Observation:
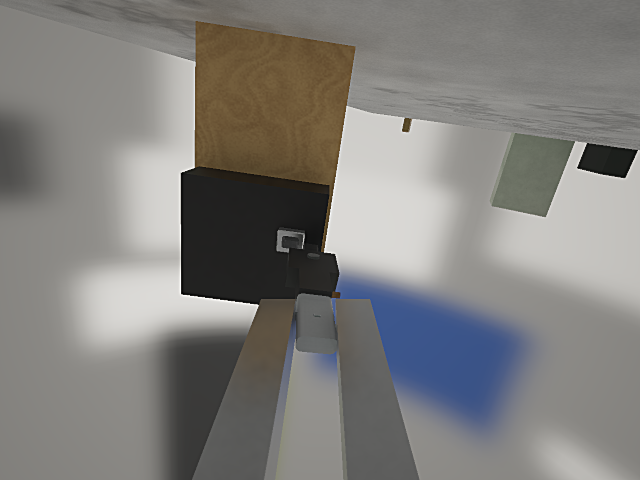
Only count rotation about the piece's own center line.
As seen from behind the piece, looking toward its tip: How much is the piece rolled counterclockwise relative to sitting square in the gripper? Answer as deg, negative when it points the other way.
-11
